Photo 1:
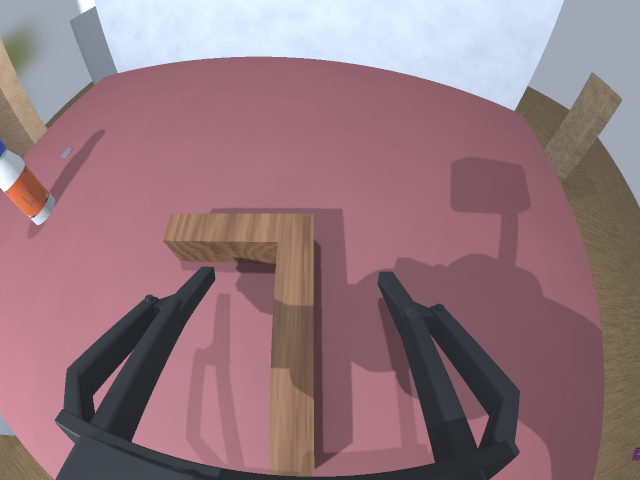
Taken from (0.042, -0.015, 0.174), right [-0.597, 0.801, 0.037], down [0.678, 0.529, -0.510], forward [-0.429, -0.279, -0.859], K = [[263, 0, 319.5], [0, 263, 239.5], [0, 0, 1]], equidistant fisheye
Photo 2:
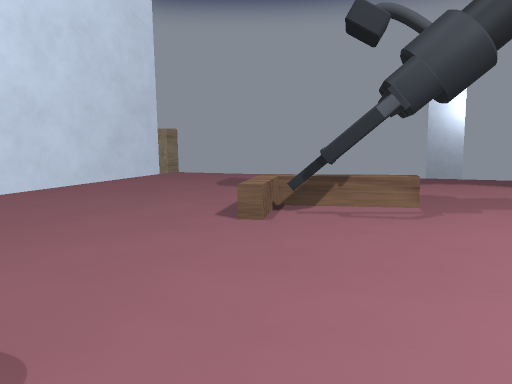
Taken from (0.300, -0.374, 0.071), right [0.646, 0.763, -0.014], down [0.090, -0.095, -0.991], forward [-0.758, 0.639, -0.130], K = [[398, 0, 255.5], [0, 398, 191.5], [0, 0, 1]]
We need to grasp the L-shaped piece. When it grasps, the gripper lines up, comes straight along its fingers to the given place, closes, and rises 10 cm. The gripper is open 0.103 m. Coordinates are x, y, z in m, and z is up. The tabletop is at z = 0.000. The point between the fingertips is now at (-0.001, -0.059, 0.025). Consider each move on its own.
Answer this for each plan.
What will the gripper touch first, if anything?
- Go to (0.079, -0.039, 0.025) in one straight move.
Nothing
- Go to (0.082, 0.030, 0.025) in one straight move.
Nothing
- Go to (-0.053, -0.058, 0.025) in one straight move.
The L-shaped piece
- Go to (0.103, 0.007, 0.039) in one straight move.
Nothing
